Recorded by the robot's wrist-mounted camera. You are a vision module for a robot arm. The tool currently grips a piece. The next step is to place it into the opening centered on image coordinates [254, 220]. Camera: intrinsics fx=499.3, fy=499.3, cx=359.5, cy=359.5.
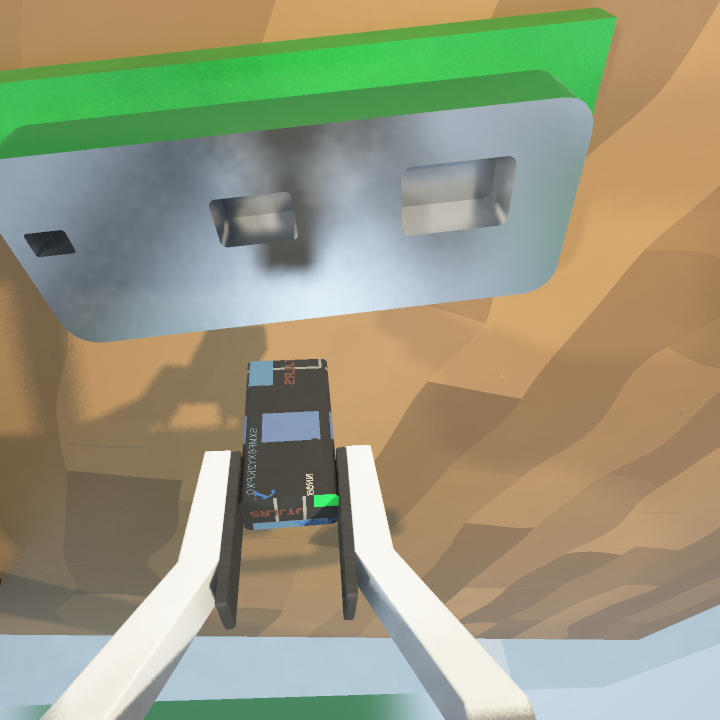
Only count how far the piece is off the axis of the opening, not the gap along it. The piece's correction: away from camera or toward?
Toward the camera.
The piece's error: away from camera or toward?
Away from the camera.
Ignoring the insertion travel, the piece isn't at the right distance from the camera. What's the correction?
Bring it closer to the camera.
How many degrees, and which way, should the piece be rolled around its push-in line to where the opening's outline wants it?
7° counterclockwise.
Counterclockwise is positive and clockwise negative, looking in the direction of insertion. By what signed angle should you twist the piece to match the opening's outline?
+7°
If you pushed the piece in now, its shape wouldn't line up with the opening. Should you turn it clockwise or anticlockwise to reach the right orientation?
Turn it anticlockwise.
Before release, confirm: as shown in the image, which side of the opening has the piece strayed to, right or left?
Right
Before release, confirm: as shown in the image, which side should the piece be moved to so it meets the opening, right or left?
Left
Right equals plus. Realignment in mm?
-10.5 mm
